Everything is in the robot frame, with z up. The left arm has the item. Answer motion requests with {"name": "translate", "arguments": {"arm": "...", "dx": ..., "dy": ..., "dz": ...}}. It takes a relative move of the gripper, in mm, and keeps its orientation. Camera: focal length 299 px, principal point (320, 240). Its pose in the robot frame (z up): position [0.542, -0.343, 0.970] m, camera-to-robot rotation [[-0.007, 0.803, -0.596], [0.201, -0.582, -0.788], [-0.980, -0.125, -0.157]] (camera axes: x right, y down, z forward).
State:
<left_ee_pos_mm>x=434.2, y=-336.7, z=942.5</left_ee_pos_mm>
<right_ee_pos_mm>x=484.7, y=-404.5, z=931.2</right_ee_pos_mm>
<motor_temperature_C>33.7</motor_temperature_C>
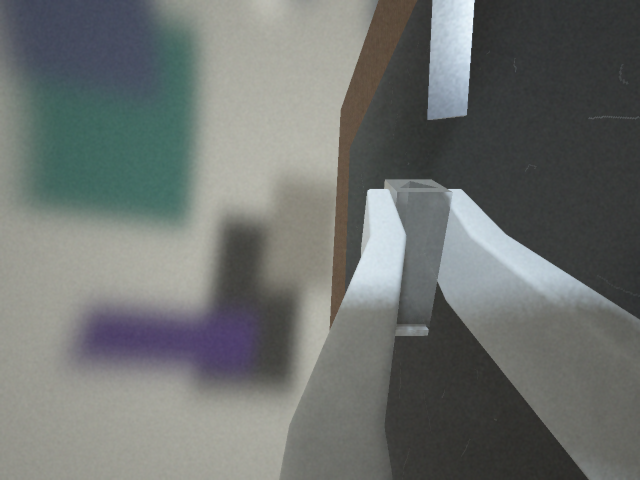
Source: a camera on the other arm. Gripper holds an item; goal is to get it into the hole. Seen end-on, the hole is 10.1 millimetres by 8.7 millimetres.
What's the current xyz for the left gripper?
x=434.2, y=-336.7, z=942.5
